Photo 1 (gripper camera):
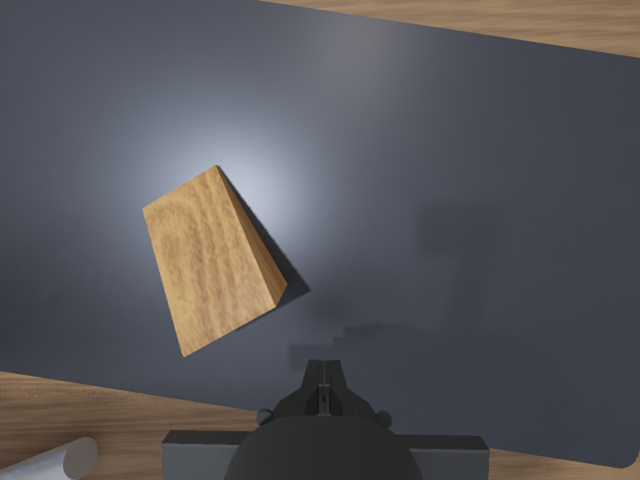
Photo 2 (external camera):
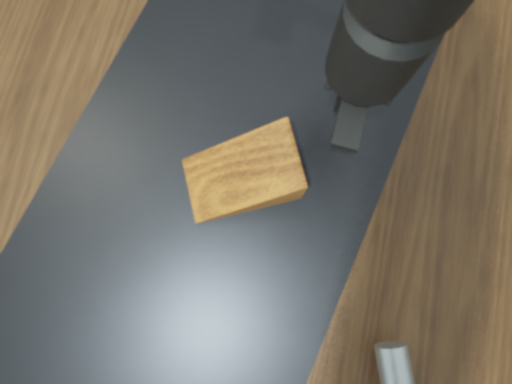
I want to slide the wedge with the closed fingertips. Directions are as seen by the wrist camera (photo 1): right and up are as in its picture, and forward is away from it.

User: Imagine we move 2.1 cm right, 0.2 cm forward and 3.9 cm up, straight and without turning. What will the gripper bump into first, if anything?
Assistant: Nothing

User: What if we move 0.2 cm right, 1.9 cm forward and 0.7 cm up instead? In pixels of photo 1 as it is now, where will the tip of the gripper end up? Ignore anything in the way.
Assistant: (326, 342)

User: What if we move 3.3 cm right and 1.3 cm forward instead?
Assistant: (387, 360)

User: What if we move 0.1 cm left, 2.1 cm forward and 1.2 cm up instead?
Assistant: (321, 331)

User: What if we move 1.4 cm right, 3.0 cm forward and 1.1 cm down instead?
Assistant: (346, 365)

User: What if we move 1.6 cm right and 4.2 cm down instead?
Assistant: (358, 461)
